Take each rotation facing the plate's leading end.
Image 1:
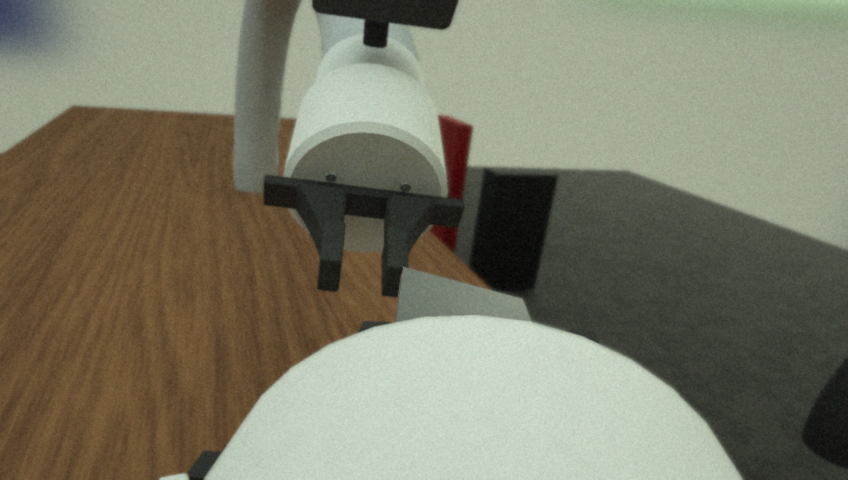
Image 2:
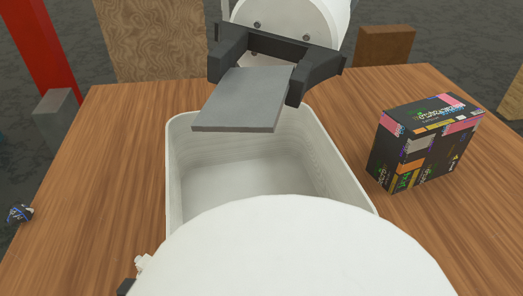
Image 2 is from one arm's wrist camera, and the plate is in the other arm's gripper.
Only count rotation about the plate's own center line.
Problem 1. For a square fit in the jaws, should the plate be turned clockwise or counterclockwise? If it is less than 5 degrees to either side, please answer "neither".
Clockwise
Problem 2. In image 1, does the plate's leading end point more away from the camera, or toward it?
Away
